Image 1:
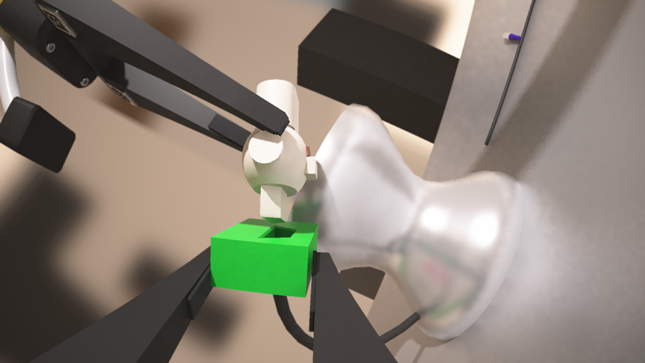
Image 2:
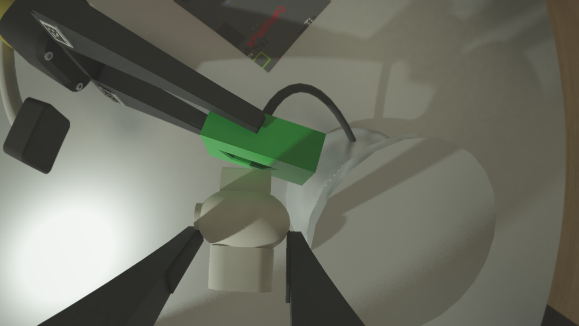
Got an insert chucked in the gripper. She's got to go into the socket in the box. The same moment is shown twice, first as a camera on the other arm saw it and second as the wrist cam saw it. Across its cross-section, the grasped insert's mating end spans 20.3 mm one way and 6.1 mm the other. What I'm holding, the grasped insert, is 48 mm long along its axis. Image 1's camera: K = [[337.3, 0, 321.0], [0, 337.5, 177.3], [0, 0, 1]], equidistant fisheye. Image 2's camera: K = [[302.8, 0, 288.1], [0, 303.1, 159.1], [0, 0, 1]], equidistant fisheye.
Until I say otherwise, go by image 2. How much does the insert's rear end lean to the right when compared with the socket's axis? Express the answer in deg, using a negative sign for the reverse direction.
+14
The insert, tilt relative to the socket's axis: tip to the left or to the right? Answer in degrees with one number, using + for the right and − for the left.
-14
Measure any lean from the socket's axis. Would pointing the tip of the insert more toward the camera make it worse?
No
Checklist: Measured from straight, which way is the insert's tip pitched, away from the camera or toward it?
The tip is pitched 6° away from the camera.
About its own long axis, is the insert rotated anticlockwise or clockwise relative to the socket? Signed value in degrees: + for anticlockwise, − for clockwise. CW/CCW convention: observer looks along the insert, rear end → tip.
0
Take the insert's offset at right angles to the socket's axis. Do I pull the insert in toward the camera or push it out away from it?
Push it out away from the camera, 2 mm.
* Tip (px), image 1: [275, 220]
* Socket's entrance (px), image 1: [280, 232]
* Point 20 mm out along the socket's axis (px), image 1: [283, 175]
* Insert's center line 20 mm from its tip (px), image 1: [276, 165]
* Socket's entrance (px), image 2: [248, 162]
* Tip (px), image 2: [246, 170]
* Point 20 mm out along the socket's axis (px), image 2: [232, 207]
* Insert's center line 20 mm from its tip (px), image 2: [243, 218]
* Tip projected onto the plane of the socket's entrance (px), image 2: [249, 161]
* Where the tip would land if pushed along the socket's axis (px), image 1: [274, 231]
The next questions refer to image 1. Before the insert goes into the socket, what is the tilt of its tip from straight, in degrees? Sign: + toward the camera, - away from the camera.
+16°
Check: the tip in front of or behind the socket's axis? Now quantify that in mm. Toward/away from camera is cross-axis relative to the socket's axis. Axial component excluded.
1 mm behind
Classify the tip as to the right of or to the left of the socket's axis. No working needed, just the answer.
Left
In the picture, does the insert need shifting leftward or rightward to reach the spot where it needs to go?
It needs shifting rightward.
